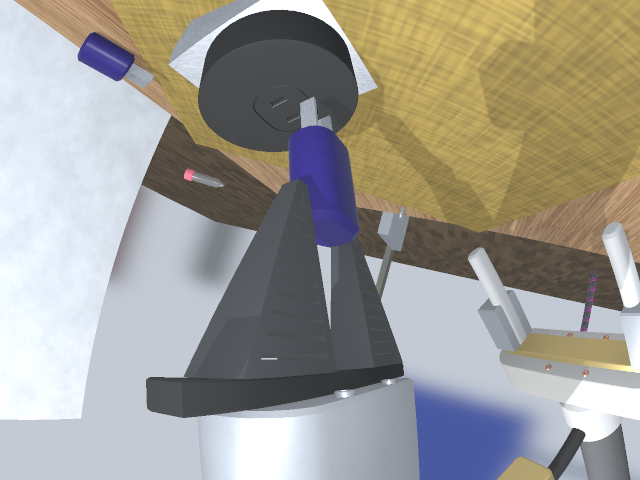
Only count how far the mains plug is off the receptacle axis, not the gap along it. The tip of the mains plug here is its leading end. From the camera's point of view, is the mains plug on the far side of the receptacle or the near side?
The near side
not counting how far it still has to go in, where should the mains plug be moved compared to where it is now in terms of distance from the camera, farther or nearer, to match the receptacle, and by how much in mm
farther, 9 mm
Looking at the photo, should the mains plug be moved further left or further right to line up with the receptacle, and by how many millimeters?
Further left, 13 mm
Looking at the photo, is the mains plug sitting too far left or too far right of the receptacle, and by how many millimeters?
Too far right, 13 mm
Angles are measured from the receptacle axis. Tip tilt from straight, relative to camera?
2° away from the camera.
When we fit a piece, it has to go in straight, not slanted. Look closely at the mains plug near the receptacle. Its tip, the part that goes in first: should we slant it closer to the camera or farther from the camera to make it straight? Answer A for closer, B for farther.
A
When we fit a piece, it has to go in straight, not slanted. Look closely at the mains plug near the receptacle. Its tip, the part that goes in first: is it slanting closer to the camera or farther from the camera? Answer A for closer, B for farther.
B
